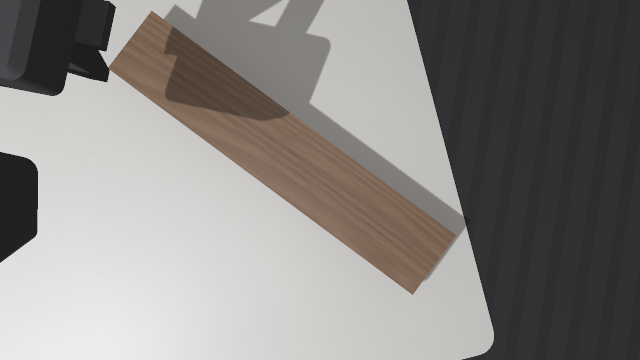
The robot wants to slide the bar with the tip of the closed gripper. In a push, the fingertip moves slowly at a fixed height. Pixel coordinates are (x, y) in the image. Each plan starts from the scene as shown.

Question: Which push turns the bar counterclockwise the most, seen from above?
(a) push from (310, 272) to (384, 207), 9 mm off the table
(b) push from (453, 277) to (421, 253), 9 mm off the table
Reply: (a)
